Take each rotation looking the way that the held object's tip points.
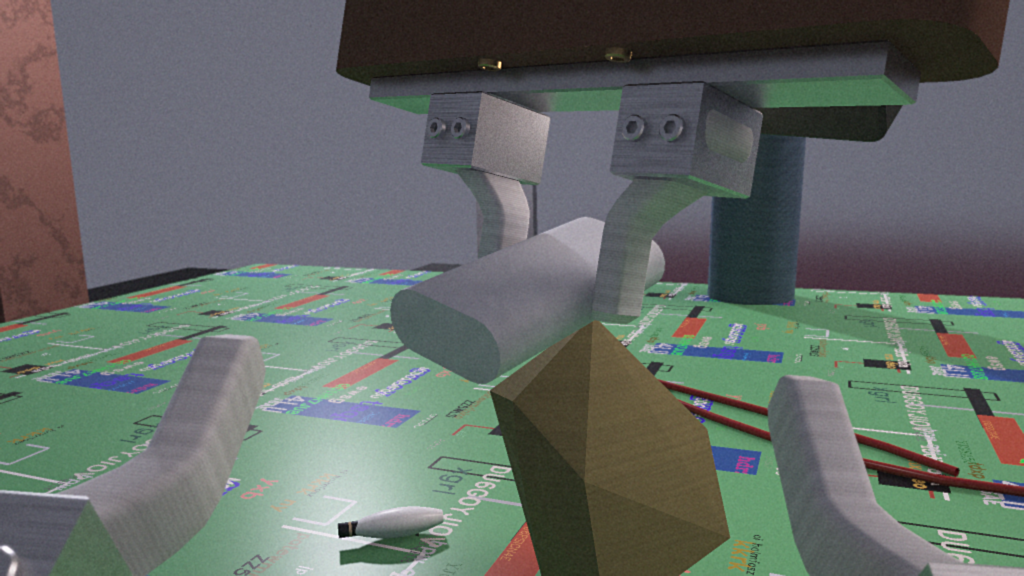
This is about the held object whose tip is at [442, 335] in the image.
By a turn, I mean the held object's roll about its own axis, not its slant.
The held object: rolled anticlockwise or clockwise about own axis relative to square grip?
Anticlockwise
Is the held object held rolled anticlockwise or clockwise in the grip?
Anticlockwise
